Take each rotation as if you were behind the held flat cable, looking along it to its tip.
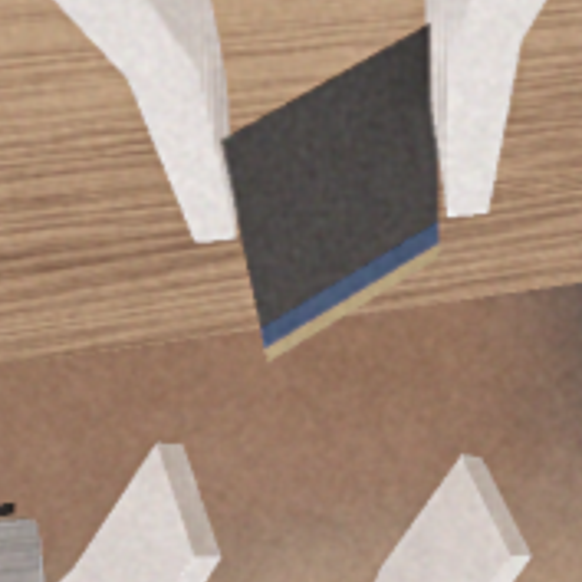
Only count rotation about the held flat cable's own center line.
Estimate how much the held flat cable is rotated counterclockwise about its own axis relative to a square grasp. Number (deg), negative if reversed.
28

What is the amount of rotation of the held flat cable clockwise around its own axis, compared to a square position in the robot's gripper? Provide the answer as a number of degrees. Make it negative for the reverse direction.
-28
